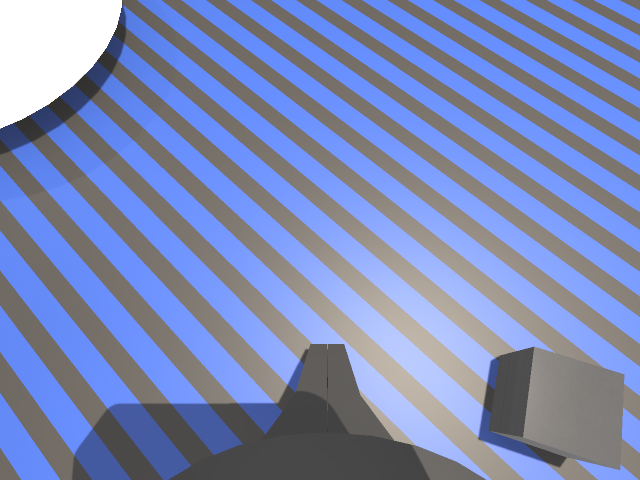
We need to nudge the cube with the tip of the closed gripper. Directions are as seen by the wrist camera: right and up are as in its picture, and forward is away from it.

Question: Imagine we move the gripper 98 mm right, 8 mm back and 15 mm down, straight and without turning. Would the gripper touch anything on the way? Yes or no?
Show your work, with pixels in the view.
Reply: Path of the gripper's tip: (327, 356) to (615, 407)
Height above the table: 5 mm to 5 mm
After 49 mm, a finger hits the cube at (524, 437).
Answer: Yes

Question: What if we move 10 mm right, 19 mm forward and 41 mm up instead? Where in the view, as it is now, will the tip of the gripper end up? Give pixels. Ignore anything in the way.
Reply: (349, 241)

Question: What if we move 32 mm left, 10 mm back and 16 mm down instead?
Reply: (231, 412)

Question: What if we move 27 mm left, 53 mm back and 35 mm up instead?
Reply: (213, 272)
